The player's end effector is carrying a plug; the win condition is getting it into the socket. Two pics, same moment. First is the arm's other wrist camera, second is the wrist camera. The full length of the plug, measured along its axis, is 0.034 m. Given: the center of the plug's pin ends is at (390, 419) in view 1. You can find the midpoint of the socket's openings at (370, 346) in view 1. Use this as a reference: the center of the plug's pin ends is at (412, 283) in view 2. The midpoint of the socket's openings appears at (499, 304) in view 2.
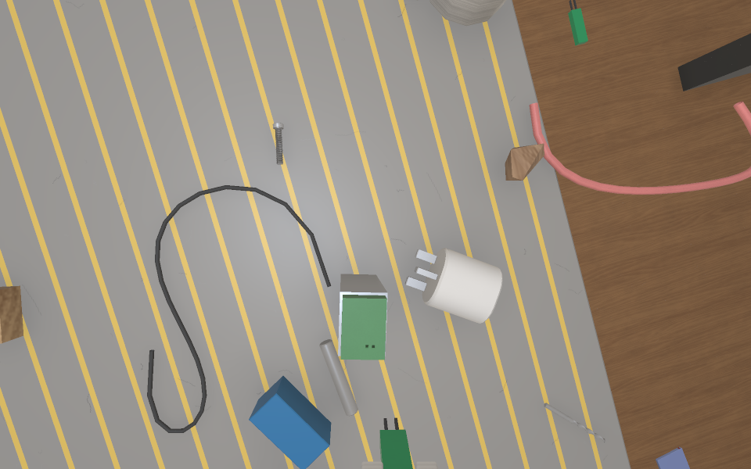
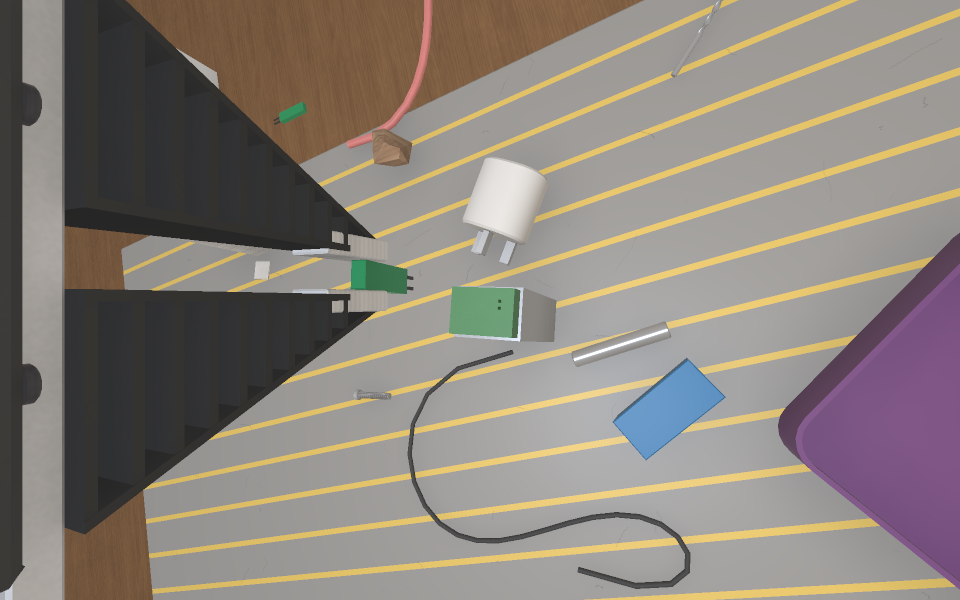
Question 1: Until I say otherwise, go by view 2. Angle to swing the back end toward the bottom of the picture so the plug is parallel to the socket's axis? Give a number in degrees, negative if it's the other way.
-2
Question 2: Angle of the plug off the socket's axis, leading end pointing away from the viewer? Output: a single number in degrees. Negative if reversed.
+6
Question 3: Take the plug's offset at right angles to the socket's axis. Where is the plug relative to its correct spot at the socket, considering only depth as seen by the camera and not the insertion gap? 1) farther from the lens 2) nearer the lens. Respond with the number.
1
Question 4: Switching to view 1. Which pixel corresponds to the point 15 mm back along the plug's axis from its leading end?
(394, 451)
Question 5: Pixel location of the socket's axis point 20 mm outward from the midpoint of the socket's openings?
(373, 359)
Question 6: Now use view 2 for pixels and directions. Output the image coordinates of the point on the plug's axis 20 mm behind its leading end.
(383, 278)
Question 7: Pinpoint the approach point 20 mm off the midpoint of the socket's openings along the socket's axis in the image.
(484, 301)
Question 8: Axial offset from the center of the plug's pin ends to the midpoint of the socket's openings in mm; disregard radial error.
81.1 mm
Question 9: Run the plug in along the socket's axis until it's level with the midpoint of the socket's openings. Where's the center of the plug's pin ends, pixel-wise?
(494, 303)
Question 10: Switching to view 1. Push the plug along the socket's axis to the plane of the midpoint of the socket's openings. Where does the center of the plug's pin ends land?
(371, 341)
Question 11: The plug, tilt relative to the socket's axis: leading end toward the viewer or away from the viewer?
Toward
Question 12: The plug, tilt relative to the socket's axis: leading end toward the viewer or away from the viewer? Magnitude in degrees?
4° toward
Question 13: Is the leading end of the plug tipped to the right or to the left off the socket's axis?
Right
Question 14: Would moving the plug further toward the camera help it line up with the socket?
No
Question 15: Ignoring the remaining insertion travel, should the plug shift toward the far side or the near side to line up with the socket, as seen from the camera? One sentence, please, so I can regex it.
It should shift toward the far side.
